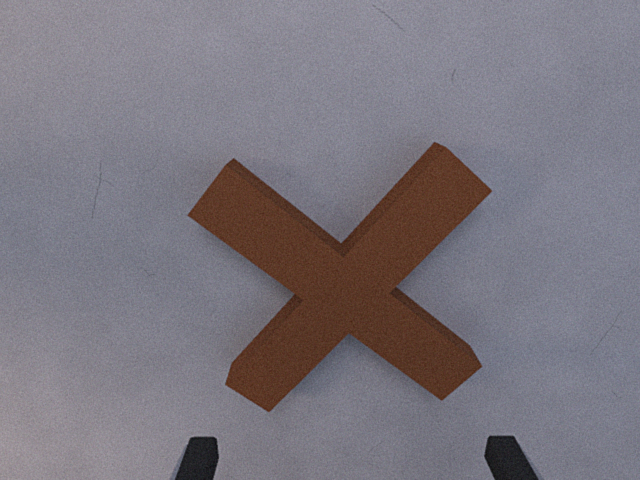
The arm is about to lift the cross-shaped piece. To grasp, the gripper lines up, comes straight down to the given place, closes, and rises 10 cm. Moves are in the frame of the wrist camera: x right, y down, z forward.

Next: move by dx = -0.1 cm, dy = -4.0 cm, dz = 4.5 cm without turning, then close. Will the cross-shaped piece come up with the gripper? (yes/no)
yes
